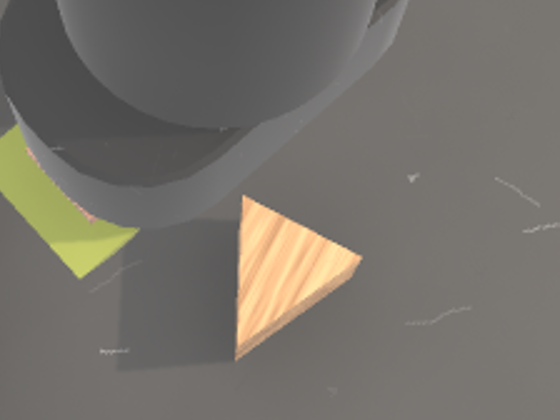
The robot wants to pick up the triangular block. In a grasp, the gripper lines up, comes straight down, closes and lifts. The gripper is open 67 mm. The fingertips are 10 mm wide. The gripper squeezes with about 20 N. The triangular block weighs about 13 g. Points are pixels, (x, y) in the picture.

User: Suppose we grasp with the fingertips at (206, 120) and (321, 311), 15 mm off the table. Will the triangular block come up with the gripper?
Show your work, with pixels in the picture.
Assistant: Way in: clear.
The fingers overlap it by 14 mm from their tips.
Width at the pads: 34 mm
Once gripped, the pads press on it head-on.
Weight: about 13 g
Center of mass: (277, 276), 7 mm horizontally from the middle of where it's gripped
The pads can hold that.
Answer: Yes
